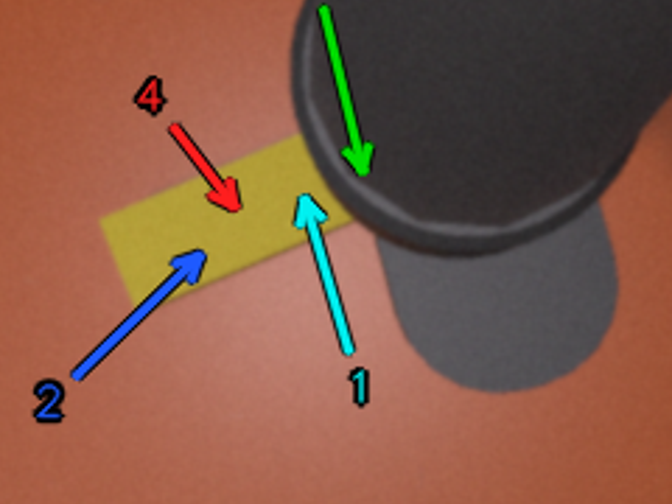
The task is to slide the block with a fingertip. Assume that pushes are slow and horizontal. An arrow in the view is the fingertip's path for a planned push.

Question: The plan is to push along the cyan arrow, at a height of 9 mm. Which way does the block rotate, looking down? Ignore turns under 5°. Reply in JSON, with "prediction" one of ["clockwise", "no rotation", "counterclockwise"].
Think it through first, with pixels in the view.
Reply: The push goes from (348, 350) to (304, 199).
In the view, it goes mostly up.
The center of mass is at (241, 215).
The push's line passes right of the center of mass.
Pushing up, right of the center of mass, turns it counterclockwise.
Answer: {"prediction": "counterclockwise"}
